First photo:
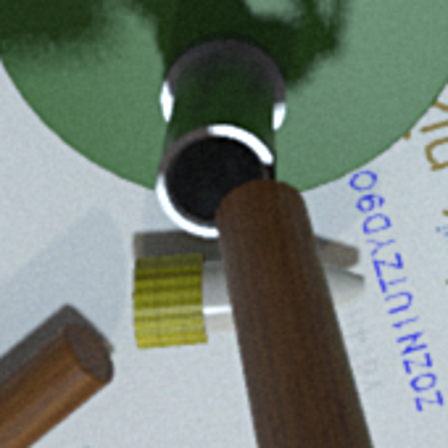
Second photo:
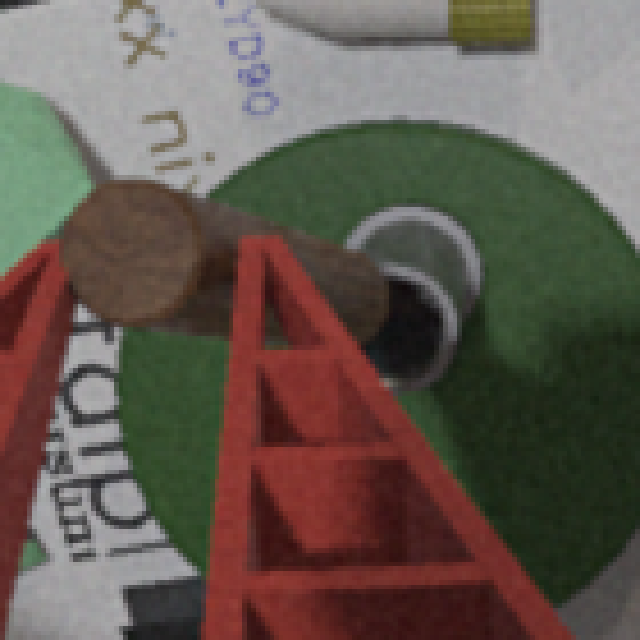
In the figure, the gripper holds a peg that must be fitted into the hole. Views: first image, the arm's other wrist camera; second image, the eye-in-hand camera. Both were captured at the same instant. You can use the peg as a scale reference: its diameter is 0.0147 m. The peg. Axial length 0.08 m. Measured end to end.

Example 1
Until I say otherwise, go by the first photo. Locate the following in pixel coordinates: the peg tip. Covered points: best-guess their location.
(260, 213)
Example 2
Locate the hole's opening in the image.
(216, 181)
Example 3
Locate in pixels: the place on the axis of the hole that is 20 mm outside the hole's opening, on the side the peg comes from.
(211, 236)
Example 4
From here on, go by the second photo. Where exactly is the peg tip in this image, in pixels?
(338, 299)
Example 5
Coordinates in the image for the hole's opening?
(389, 331)
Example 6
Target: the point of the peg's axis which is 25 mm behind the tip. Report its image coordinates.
(288, 288)
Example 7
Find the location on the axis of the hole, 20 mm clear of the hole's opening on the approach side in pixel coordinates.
(376, 365)
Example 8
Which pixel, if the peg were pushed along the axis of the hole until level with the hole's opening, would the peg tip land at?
(339, 296)
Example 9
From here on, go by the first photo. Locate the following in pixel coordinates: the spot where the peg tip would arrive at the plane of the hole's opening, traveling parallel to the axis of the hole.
(260, 207)
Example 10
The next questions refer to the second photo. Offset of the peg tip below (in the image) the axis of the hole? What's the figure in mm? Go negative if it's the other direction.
-4.9
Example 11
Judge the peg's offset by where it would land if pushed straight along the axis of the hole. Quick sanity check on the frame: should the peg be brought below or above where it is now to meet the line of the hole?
Below
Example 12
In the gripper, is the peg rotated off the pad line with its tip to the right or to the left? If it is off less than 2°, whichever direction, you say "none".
Right
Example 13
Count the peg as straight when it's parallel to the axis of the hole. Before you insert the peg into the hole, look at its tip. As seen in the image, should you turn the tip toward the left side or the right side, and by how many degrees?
The left side, 8 degrees
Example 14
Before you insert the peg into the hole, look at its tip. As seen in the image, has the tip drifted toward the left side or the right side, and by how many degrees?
The right side, 8 degrees
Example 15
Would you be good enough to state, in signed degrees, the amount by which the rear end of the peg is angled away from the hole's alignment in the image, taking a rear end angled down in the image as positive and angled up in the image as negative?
-15°
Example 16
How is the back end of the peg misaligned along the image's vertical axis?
Tilted up
